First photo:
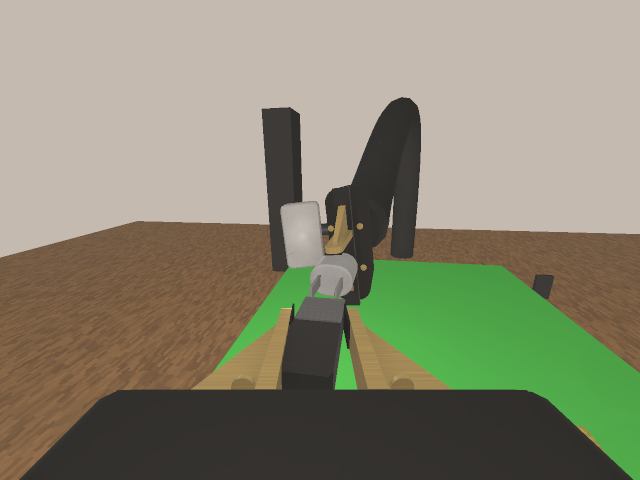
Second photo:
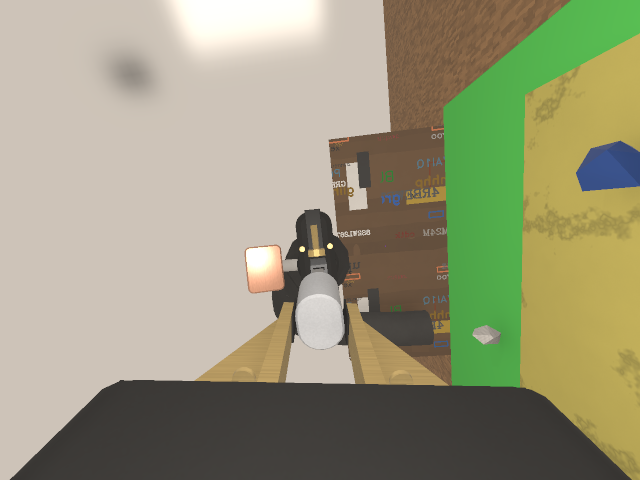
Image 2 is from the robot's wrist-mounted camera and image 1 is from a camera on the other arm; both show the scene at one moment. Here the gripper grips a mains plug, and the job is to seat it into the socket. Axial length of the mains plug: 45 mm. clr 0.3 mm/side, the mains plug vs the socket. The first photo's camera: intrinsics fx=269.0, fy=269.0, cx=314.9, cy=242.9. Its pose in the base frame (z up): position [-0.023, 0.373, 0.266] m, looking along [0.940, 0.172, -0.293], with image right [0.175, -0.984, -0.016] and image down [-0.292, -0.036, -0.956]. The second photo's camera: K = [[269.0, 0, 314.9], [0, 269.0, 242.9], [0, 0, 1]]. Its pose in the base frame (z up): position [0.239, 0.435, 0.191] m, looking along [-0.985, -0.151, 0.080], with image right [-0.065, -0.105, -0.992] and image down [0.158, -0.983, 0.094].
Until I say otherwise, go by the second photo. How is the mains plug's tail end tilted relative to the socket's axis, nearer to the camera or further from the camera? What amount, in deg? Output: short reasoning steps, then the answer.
If it were straight, the mains plug would be seen about 17° from end-on
It's seen about 22° from end-on
Its tail end leans 22 - 17 = 5° further from the camera, so its tip points nearer to the camera
So: further, 5°
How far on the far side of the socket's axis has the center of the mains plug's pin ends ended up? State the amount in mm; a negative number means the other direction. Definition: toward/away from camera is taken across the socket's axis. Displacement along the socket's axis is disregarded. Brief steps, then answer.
The second photo: tip at (319, 280), socket at (320, 279)
The first photo: tip at (322, 295), socket at (325, 308)
Let g be the gap along the axis, d the offset away from the second photo's camera, and s the offset to the right in the second photo
s ≈ -0.4 mm
In the second photo it looks 0.8 mm out along the axis: 0.28 g + 0.96 d = 0.8
In the first photo it looks 5.5 mm out along the axis: 0.46 g + 0.24 d - 0.85 s = 5.5
Solving: g = 12.7 mm, d = -2.9 mm
So: -2.9
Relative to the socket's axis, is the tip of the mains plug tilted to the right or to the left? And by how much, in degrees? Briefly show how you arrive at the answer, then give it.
Tip at (319, 280)
30 mm back along its center line: (319, 305)
If it were straight, that would be at (321, 300)
The difference has a component of 2.2 px to the left
At about 2.25 px/mm, that's 2.2 / 2.25 = 1.0 mm
Its tail end leans asin(1.0 / 30) = 2° that way, so its tip points to the right
So: right, 2°
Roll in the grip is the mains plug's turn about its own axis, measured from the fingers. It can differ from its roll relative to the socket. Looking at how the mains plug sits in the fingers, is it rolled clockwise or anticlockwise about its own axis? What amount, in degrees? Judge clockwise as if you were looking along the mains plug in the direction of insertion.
anticlockwise, 8°
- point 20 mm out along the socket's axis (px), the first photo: (330, 290)
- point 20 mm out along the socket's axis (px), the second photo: (321, 289)
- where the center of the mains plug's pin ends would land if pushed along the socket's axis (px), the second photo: (318, 274)
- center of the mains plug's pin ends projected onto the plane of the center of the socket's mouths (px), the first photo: (318, 306)
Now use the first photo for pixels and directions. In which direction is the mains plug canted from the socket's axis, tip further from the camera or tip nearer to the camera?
further
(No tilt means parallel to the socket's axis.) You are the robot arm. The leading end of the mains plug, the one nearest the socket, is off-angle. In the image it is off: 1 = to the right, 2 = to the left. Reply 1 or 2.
2
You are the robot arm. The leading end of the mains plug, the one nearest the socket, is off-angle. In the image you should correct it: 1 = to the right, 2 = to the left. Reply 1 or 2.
1
